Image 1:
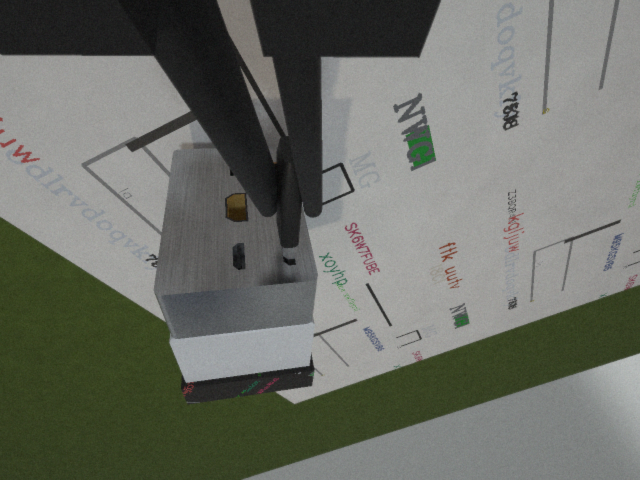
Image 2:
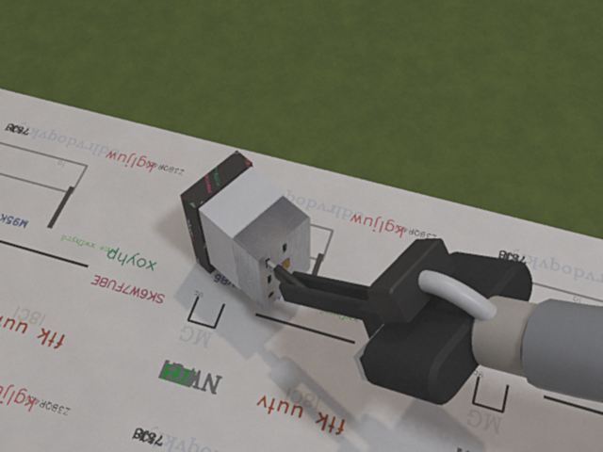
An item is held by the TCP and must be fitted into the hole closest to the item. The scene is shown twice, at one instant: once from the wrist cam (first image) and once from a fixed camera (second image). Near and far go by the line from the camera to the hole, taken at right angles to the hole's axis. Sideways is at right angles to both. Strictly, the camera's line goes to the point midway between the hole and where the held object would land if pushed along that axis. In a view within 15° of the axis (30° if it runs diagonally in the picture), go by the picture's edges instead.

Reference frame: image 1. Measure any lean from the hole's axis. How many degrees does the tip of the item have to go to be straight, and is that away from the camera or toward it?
5°, toward the camera

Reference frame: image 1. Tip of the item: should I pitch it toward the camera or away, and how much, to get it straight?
Toward, 5°

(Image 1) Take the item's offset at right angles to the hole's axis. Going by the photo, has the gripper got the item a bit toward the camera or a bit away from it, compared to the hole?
A bit away from the camera, 2 mm.

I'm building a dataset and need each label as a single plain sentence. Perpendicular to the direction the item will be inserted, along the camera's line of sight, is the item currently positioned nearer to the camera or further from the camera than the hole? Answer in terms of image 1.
It is positioned further from the camera.

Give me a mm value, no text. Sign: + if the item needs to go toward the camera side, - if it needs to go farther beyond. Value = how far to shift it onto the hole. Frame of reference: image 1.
2
